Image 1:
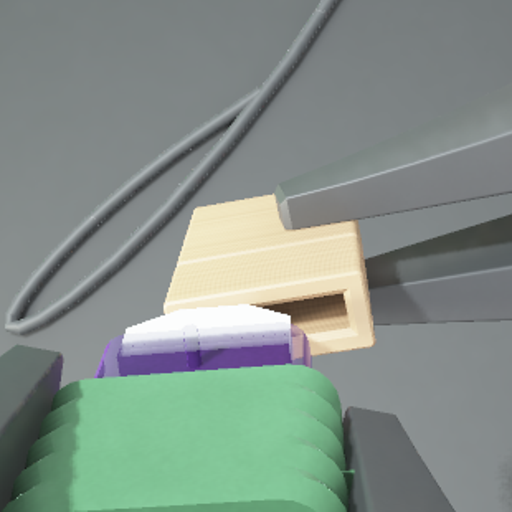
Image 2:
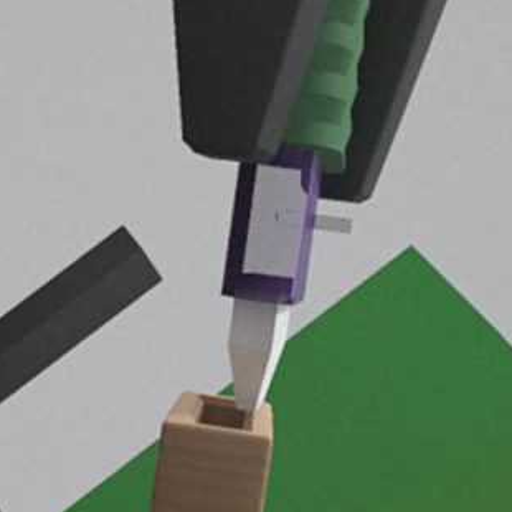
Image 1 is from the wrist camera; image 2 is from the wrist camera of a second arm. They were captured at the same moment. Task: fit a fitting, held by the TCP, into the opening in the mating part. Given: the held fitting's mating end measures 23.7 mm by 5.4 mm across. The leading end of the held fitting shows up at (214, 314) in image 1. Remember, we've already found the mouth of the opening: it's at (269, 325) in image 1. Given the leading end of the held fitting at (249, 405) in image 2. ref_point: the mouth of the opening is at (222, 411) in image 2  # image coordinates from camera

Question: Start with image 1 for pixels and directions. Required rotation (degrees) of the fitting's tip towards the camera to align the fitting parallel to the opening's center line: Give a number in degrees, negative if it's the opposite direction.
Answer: 0

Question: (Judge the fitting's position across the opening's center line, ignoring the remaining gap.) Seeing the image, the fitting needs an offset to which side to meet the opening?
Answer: The right

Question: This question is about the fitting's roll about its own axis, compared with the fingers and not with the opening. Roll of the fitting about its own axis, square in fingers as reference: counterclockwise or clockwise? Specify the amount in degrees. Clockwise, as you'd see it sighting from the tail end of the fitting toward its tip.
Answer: counterclockwise, 16°

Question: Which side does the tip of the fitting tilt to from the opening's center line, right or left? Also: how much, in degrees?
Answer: 0°

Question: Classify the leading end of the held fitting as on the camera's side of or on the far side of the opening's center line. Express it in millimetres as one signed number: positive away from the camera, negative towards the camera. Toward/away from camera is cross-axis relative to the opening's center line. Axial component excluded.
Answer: -1

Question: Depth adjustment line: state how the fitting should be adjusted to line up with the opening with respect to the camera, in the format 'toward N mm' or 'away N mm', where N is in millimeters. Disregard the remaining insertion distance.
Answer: away 1 mm

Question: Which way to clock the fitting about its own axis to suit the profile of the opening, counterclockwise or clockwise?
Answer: counterclockwise

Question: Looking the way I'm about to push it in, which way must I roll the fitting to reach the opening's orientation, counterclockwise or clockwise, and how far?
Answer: Counterclockwise, 5°.
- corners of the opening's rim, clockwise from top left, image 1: (188, 320), (343, 295), (350, 330), (196, 354)
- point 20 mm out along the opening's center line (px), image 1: (263, 389)
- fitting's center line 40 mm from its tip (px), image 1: (187, 460)
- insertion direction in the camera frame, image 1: [0.08, -0.23, 0.97]
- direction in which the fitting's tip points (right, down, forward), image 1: [0.07, -0.24, 0.97]
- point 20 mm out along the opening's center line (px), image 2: (245, 253)
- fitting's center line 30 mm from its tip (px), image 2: (281, 180)
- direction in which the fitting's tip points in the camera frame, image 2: [-0.14, 0.99, 0.05]
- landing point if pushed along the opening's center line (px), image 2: (249, 406)
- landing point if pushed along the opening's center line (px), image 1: (214, 313)
